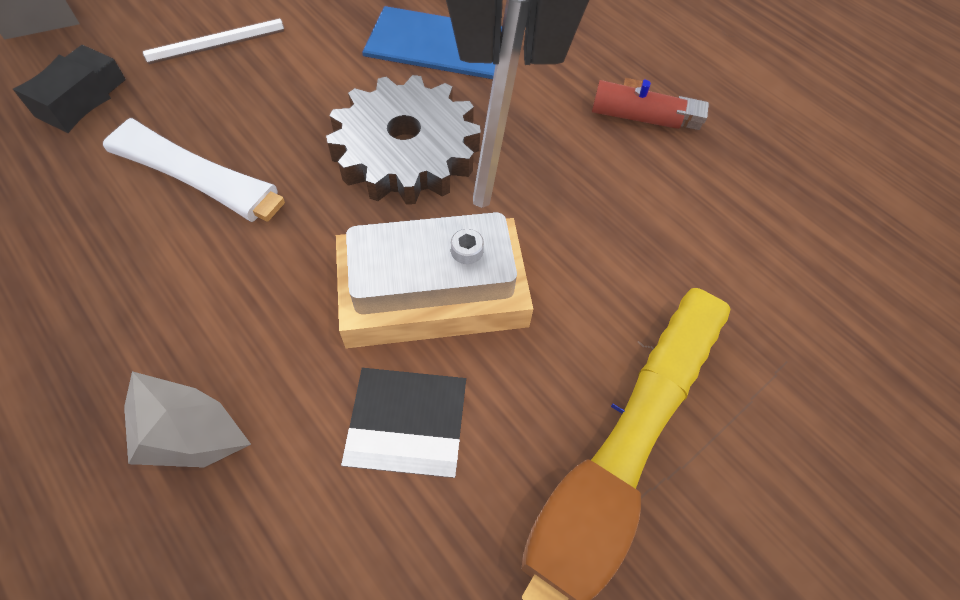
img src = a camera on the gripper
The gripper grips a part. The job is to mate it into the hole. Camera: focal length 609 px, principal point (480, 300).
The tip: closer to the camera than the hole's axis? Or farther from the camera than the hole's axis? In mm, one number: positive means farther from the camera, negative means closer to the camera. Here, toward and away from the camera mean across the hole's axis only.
3.6
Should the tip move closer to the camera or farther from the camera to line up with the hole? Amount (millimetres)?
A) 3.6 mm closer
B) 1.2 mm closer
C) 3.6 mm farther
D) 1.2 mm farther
A
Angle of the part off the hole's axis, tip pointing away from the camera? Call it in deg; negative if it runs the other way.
-10
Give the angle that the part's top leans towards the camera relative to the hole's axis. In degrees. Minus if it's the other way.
-10
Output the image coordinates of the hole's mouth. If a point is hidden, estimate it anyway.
(467, 241)
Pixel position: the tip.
(481, 202)
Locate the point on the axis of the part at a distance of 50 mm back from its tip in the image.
(517, 7)
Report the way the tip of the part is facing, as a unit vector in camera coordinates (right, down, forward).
[-0.14, 0.63, 0.77]
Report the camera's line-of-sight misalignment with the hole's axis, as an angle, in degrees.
35°
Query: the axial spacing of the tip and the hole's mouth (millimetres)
12.3 mm
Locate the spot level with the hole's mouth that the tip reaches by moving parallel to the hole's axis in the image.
(479, 230)
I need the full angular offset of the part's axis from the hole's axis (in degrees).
11°
